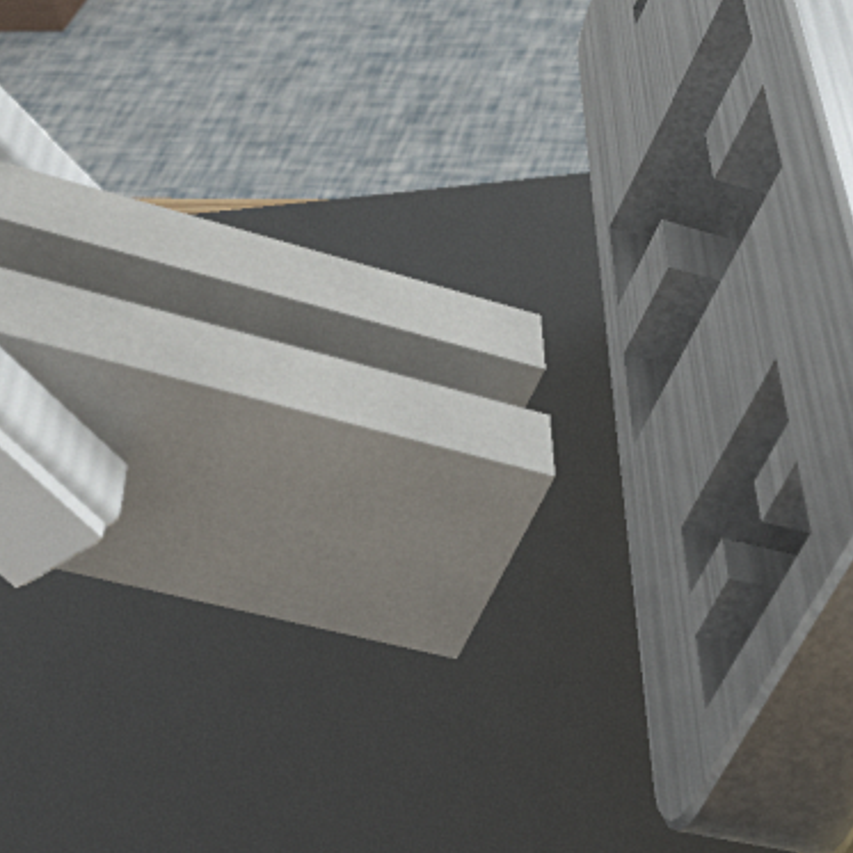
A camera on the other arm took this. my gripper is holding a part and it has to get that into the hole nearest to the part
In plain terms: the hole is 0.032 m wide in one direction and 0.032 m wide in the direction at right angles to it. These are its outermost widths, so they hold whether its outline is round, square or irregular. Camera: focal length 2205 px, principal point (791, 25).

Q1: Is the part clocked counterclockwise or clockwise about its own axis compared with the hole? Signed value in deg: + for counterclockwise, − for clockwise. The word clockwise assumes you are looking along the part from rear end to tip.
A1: 1.9
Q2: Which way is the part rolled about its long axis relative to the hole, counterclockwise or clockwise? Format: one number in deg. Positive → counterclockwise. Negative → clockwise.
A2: 1.9
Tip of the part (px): (499, 482)
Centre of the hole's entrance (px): (741, 529)
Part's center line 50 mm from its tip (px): (99, 380)
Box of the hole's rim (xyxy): [680, 375, 811, 691]
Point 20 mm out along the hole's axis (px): (597, 496)
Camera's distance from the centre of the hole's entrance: 29.1 cm
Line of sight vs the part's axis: 73.8°
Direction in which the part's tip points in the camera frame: [0.89, 0.31, 0.34]
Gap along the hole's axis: 32.4 mm
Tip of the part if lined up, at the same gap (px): (504, 474)
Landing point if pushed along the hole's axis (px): (736, 537)
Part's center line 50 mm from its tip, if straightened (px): (95, 389)
